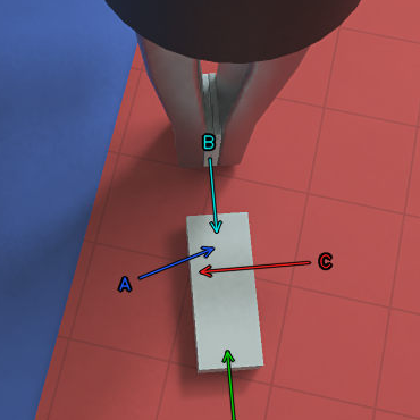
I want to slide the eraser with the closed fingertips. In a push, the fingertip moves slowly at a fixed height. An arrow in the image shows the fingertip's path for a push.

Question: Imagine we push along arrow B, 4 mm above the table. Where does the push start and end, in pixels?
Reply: From (209, 158) to (216, 231)

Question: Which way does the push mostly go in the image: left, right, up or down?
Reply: down

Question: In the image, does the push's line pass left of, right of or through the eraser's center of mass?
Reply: Through it

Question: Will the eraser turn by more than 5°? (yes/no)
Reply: no
